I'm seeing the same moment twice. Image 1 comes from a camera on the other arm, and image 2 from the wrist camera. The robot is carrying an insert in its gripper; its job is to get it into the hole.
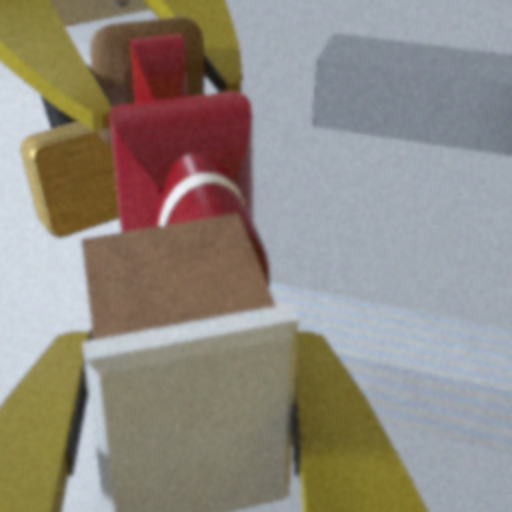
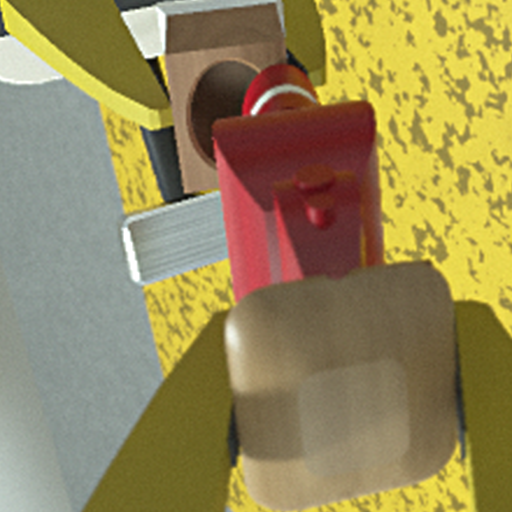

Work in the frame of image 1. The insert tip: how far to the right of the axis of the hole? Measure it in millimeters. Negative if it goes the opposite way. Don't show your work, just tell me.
9.4
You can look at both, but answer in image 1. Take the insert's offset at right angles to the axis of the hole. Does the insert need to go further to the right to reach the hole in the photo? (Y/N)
N
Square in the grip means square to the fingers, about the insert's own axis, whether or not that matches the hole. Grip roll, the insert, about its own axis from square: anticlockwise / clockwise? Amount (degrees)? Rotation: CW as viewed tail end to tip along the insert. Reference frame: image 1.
1° anticlockwise
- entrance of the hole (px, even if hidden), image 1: (165, 305)
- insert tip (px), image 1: (224, 287)
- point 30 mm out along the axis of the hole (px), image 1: (137, 191)
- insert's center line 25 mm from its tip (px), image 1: (192, 201)
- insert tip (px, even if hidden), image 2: (282, 116)
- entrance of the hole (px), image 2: (233, 118)
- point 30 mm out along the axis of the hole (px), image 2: (243, 204)
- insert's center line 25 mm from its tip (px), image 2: (296, 177)
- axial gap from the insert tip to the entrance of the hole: 1.0 mm
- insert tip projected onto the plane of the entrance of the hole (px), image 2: (281, 114)
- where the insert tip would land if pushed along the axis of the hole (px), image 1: (225, 291)
